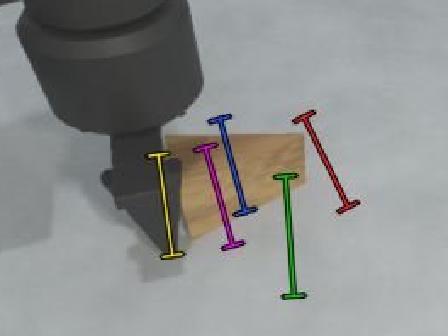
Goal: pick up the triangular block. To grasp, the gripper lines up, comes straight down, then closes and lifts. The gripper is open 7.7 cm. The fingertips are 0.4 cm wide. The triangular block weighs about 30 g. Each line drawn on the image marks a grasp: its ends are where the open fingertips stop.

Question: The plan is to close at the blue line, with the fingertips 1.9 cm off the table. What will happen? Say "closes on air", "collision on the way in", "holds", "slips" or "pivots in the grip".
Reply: holds
